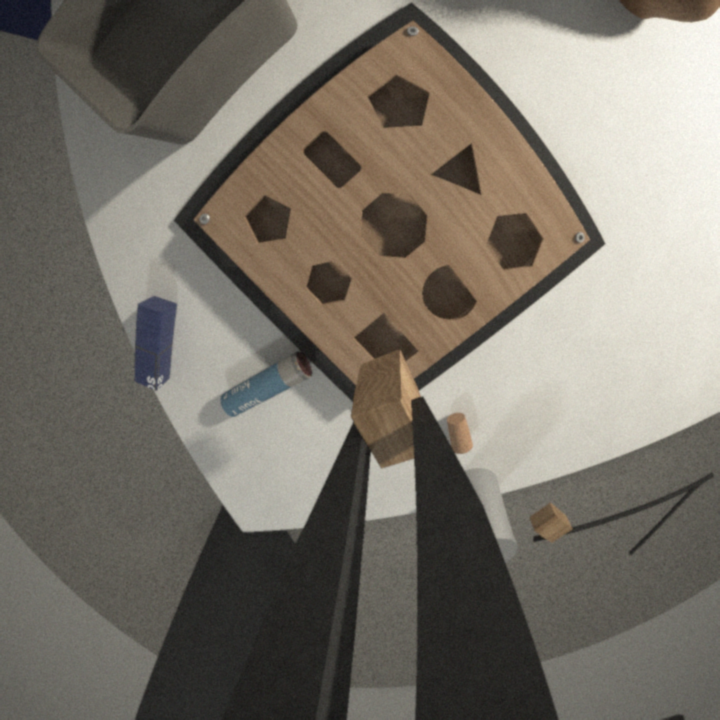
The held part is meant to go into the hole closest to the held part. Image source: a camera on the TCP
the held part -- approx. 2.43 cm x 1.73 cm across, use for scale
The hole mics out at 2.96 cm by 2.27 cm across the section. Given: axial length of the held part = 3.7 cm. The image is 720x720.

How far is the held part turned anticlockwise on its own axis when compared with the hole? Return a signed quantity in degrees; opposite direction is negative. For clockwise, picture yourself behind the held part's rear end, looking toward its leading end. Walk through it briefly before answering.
Across its leading end, its midline runs from [373, 387] to [410, 374]
Matched to the hole, that would run from [376, 392] to [407, 369]
So it's rolled about 17° clockwise
=> -17

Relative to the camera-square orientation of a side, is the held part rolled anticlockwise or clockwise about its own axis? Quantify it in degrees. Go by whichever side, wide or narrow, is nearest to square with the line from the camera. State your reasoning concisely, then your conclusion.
Across its leading end, its midline runs from [373, 387] to [410, 374]
Square to the camera, that would run from [371, 380] to [411, 381]
So it's rolled about 24° anticlockwise
=> Anticlockwise, 24 deg

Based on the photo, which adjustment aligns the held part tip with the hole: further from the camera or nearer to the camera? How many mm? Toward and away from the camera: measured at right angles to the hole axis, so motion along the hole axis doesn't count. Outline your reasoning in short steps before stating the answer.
Leading end at [391, 381], hole at [386, 344]
Gap along the axis ≈ 50.9 mm
Pushed straight in, it lands at [389, 337]
Its miss has a component of 7.5 px nearer to the camera
Scale that way ≈ 1.7 px/mm
Offset = 7.5 / 1.7 = 4.4 mm
=> Further, 4.4 mm

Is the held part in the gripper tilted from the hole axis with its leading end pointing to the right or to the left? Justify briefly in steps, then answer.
Leading end at [391, 381]
30 mm back along its center line: [390, 424]
If it were straight, that would be at [393, 422]
The difference has a component of 2.9 px to the left
At about 2.94 px/mm, that's 2.9 / 2.94 = 1.0 mm
Its rear end leans asin(1.0 / 30) = 2° that way, so its leading end points to the right
=> Right
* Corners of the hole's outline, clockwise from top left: [352, 338], [384, 312], [418, 351], [387, 375]
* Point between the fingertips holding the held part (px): [391, 413]
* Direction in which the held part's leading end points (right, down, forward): [0.09, -0.44, 0.90]
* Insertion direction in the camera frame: [0.05, -0.42, 0.91]
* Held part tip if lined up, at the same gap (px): [387, 390]
